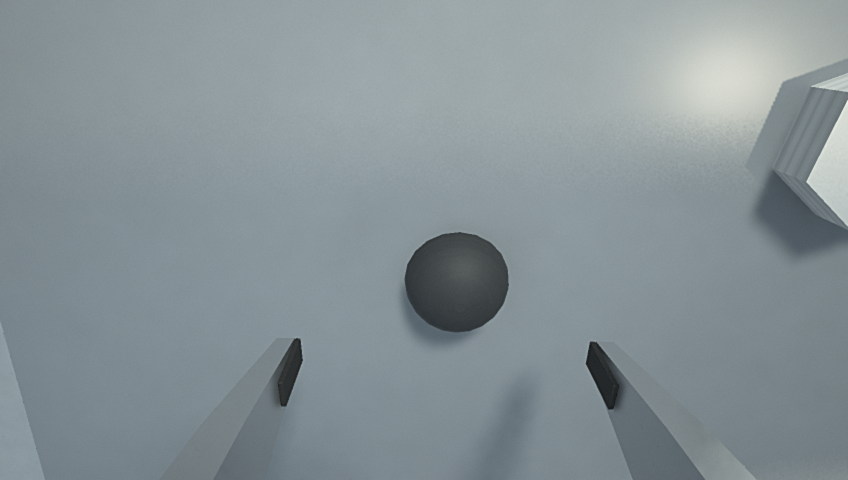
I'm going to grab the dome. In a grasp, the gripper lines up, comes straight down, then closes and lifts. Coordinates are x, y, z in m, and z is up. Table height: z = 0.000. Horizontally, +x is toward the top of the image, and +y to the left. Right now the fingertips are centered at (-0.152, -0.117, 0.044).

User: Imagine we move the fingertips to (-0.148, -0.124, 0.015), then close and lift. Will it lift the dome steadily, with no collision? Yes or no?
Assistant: No
